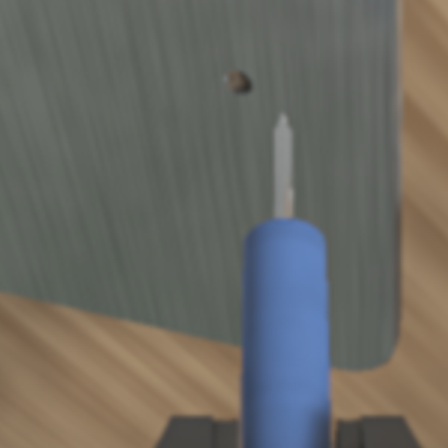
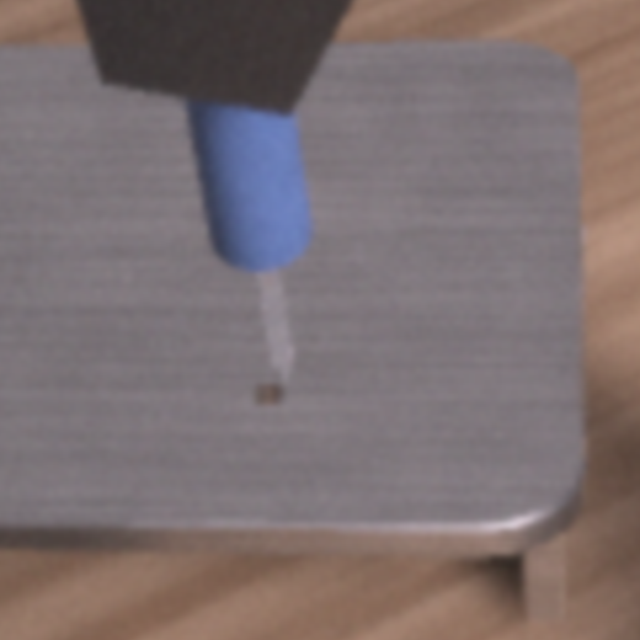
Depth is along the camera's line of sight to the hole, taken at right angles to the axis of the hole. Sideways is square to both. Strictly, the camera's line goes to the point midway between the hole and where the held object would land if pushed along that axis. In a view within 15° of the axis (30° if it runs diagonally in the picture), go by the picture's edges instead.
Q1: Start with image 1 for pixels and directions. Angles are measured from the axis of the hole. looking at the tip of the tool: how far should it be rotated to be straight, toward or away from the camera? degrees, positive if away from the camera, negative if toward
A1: -7°
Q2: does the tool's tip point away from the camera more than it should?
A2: yes
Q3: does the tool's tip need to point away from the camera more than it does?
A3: no
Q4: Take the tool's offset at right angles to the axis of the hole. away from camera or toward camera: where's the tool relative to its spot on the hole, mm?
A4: toward camera, 5.6 mm
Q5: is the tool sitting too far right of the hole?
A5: yes
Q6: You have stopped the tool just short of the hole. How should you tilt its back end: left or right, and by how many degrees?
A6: Left, 18°
